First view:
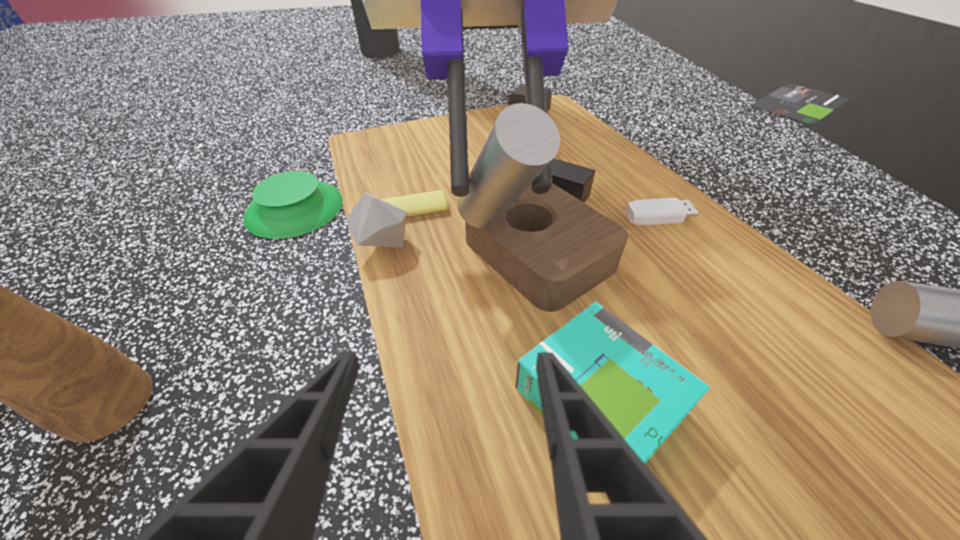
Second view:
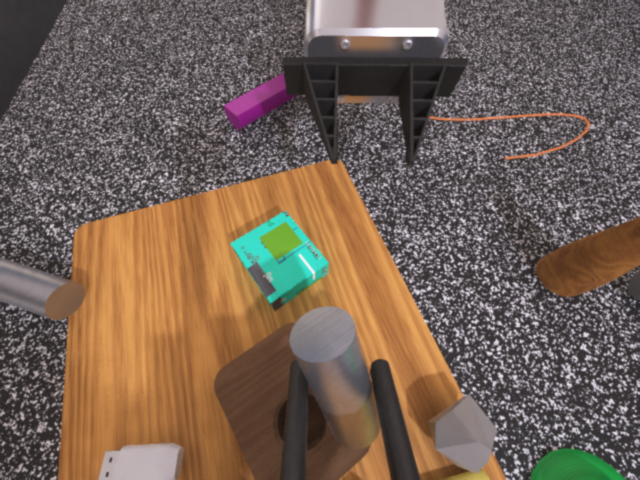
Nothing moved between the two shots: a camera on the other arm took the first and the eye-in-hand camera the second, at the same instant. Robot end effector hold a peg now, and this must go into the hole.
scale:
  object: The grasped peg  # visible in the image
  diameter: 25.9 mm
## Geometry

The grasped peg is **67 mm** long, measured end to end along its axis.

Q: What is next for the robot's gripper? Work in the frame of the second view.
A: Tilt the peg's tail end 15° to the right and 29° toward the bottom of the picture, pivoting on its leading end. Move the peg 27 mm to the left and 2 mm toward the bottom of the picture. Then guide it straight in.
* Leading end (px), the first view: (480, 205)
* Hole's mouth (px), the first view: (529, 214)
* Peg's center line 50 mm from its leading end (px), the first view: (512, 157)
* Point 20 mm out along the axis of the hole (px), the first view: (532, 183)
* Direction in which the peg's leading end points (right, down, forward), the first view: [-0.27, 0.24, 0.93]
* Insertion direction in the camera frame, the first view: [0.02, 0.70, 0.71]
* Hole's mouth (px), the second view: (301, 421)
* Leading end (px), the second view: (355, 419)
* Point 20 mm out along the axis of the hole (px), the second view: (299, 426)
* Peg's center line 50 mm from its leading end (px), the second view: (332, 359)
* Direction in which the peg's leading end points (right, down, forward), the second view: [0.26, 0.82, 0.51]
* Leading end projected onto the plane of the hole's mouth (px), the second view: (353, 418)
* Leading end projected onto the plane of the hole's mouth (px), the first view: (480, 217)

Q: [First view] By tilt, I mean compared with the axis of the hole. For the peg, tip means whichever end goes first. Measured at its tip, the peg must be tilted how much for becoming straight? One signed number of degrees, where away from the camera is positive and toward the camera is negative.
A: -29°

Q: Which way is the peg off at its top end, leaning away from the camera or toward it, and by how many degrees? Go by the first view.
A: Toward the camera, 29°
